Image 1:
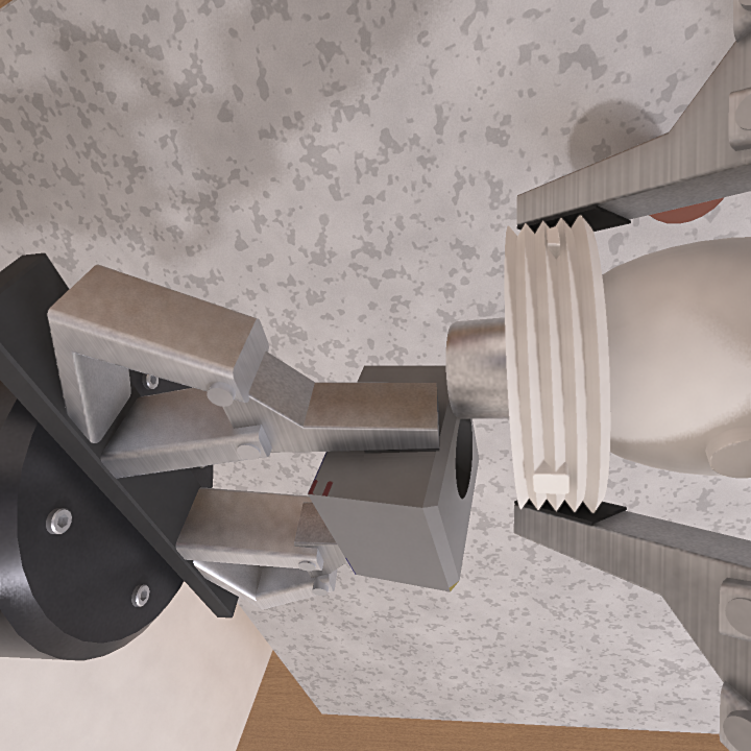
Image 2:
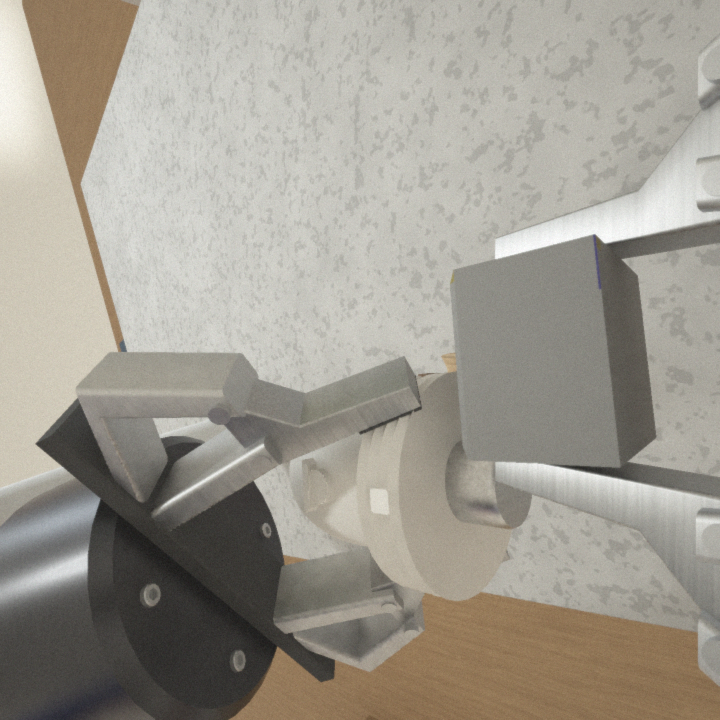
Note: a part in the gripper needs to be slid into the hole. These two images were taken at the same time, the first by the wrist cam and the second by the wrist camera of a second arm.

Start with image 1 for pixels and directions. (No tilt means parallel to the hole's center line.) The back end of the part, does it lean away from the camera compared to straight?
Yes
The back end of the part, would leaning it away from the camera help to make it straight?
No
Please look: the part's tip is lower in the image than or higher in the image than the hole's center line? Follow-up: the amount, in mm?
18 mm higher
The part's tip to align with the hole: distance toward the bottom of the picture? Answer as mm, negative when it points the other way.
18
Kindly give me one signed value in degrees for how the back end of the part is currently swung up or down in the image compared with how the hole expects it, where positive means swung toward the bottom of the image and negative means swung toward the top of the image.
-3°
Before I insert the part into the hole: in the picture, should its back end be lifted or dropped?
Dropped
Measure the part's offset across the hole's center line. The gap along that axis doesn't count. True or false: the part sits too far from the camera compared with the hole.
False
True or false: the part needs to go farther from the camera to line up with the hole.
True
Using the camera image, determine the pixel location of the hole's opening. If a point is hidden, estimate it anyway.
(464, 453)
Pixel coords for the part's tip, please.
(455, 370)
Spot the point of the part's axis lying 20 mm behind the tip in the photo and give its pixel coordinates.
(563, 365)
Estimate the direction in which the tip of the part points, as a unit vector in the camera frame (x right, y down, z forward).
[-0.94, 0.04, 0.34]
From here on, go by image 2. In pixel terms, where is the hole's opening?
(504, 374)
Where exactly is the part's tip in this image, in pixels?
(514, 483)
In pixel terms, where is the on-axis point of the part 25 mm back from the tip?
(422, 476)
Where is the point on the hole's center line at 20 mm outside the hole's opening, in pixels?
(426, 381)
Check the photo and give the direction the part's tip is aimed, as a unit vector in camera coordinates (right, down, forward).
[0.72, -0.11, -0.68]
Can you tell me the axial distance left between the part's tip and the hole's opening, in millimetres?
1
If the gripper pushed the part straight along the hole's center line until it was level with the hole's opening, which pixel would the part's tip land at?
(518, 483)
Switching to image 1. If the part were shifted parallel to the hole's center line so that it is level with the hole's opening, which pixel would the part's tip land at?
(451, 370)
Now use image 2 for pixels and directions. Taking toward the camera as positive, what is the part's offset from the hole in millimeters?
-4 mm
